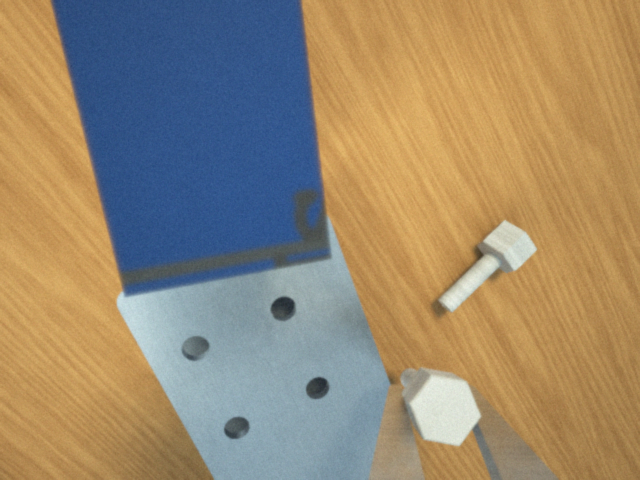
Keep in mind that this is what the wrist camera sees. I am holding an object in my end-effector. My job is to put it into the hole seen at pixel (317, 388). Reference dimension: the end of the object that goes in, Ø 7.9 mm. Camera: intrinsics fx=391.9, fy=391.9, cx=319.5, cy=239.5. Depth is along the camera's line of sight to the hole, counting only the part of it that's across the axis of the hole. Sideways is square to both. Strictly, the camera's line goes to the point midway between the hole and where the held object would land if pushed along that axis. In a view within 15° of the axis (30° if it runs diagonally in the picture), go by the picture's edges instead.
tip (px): [410, 378]
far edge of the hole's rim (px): [323, 396]
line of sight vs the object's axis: 17°
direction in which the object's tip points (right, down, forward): [0.00, 0.14, 0.99]
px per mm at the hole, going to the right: 2.7
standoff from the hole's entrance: 2.8 mm
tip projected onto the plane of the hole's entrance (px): [407, 374]
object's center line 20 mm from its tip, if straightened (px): [436, 408]
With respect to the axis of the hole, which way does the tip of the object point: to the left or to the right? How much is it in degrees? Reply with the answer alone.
1° right
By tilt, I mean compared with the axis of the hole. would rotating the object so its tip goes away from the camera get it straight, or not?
no
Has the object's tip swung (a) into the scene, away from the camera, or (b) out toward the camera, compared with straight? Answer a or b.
a
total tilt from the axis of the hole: 24°
